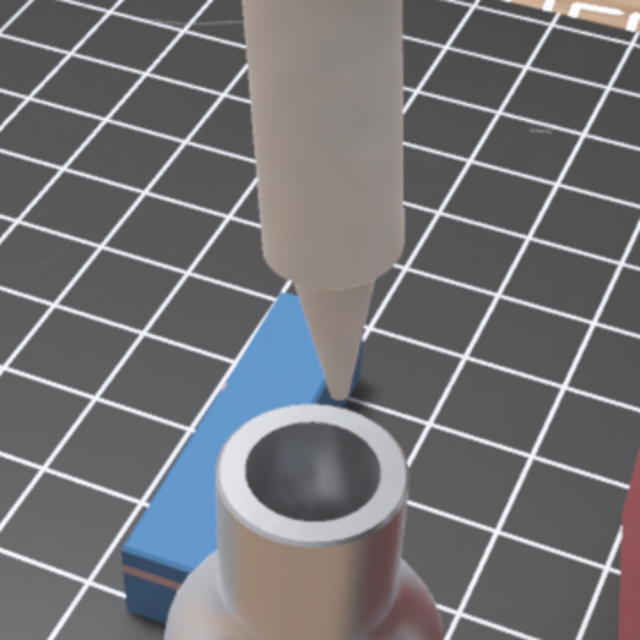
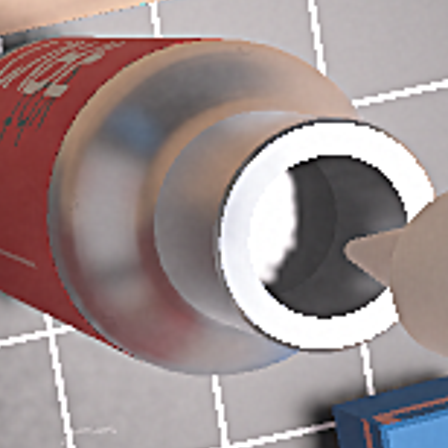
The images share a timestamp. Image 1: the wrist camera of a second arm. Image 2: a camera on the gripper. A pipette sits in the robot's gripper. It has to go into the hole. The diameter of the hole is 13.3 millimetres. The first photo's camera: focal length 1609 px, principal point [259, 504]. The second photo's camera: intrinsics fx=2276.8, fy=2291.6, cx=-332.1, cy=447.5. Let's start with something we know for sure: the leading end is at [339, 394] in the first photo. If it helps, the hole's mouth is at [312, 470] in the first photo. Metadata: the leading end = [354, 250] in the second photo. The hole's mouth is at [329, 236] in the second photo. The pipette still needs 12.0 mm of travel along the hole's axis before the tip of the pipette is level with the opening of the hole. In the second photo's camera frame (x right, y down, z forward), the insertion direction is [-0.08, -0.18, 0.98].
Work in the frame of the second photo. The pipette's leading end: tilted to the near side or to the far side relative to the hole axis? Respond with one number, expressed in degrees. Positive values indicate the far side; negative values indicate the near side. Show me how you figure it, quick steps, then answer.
If it were straight, the pipette would be seen about 22° from end-on
It's seen about 27° from end-on
Its rear end leans 27 - 22 = 5° to the far side, so its leading end points to the near side
Answer: -5
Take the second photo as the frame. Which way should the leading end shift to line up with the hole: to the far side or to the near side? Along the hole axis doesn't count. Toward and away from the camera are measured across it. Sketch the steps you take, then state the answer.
The second photo: leading end at [354, 250], hole at [329, 236]
The first photo: leading end at [339, 394], hole at [312, 470]
Let g be the gap along the axis, d the offset away from the second photo's camera, and s the offset downward in the second photo
s ≈ 0.5 mm
In the second photo it looks 2.0 mm out along the axis: 0.37 g + 0.93 d = 2.0
In the first photo it looks 7.0 mm out along the axis: 0.68 g + 0.53 d + 0.51 s = 7.0
Solving: g = 11.9 mm, d = -2.6 mm
Answer: far side
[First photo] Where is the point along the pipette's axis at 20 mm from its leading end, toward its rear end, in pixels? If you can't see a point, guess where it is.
[331, 212]
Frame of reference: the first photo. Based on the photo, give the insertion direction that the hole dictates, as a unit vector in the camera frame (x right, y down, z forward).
[-0.01, 0.66, 0.75]
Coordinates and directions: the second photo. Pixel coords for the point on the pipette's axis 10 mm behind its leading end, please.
[420, 263]
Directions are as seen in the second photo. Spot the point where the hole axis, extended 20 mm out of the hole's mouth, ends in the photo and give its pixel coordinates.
[431, 261]
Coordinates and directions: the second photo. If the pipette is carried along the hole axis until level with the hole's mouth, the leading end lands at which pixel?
[298, 235]
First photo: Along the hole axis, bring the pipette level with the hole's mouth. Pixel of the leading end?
[334, 482]
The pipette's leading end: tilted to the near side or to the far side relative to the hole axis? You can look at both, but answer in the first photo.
near side
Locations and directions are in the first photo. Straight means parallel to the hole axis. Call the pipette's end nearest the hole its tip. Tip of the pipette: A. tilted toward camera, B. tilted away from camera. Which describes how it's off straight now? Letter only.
A
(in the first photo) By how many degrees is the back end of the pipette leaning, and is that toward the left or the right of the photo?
5°, toward the left.
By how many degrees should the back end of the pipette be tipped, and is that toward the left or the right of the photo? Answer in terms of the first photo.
5°, toward the right.
